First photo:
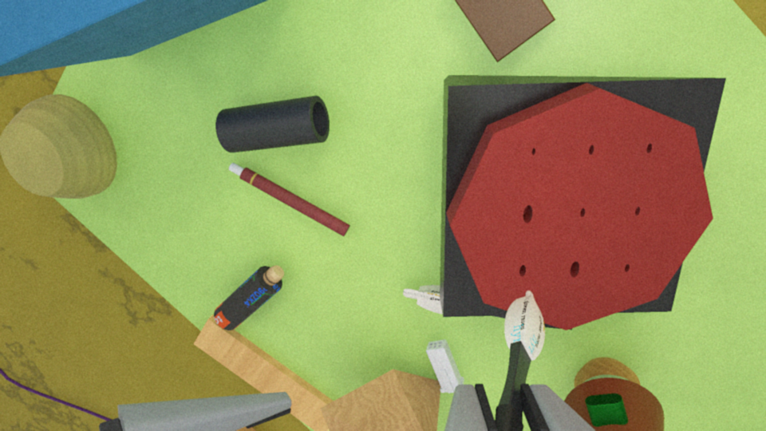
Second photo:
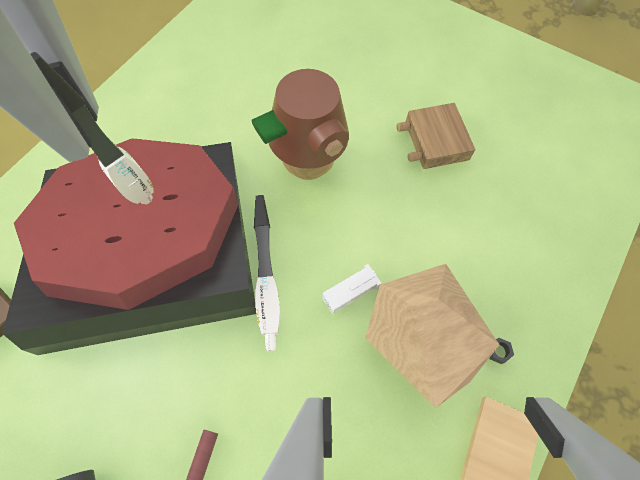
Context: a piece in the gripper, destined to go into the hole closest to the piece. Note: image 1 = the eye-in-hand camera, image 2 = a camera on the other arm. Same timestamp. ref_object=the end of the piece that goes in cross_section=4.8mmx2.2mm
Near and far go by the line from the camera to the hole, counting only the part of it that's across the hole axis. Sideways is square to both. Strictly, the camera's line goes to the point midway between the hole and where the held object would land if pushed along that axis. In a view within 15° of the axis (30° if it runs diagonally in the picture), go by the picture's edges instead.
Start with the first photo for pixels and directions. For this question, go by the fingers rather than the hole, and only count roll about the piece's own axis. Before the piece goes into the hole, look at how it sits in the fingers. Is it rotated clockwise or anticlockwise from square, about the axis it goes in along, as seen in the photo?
It's rotated anticlockwise from square.
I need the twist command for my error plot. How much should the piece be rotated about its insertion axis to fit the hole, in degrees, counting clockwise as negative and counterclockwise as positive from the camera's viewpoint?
-29°
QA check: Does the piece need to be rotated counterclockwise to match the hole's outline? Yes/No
No
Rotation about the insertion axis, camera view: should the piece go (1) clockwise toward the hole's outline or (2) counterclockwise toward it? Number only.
1
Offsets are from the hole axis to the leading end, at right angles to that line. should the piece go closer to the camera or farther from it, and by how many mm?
farther from the camera, 3.4 mm
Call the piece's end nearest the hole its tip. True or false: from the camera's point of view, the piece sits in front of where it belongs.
True
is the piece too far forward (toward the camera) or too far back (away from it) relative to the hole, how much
too far forward, 3.4 mm
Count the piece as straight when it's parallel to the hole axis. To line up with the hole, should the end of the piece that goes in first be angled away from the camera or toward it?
toward
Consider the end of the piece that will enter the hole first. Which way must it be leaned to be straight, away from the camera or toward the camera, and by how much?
Toward the camera, 11°
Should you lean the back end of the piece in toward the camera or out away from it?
away
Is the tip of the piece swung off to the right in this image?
Yes.
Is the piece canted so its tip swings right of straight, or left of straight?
Right
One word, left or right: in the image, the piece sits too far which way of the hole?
left
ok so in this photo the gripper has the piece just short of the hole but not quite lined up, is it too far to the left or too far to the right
too far to the left
